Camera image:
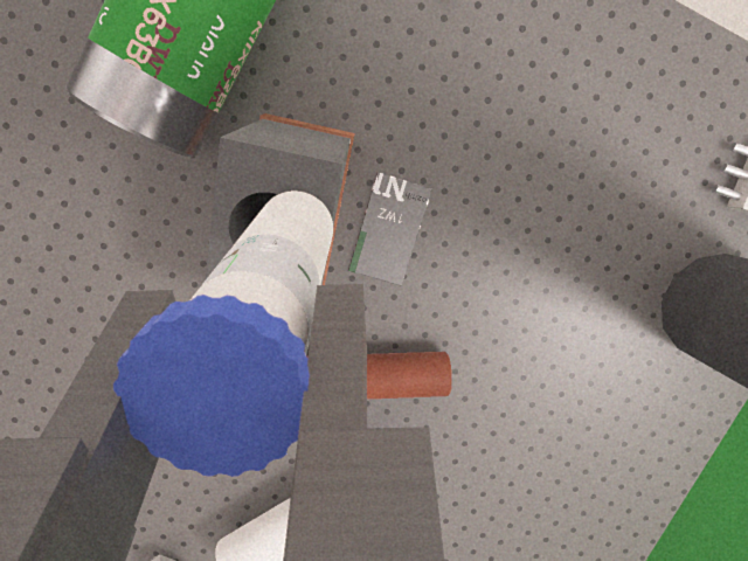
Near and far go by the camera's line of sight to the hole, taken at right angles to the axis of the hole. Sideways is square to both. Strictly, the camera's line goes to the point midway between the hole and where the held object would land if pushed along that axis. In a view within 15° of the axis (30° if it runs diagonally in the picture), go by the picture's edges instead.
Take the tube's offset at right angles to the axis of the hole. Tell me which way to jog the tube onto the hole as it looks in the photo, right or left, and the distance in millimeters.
Left, 9 millimeters

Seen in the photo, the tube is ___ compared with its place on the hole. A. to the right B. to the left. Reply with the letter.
A

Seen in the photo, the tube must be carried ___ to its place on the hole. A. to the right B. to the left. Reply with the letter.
B

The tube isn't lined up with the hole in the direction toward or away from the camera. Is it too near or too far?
Too near
